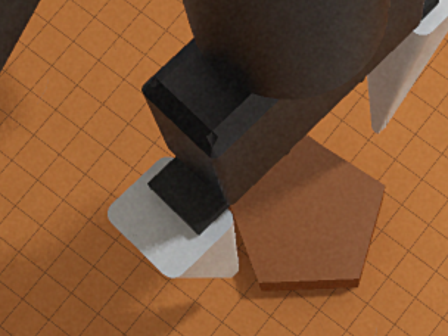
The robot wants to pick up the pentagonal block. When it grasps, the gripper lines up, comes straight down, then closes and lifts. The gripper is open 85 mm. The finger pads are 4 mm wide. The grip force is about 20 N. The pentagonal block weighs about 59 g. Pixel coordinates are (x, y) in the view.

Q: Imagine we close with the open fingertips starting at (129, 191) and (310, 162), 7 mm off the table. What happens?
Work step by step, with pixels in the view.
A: Way in: a finger hits the pentagonal block at (310, 150).
Answer: A finger hits the pentagonal block on the way in.
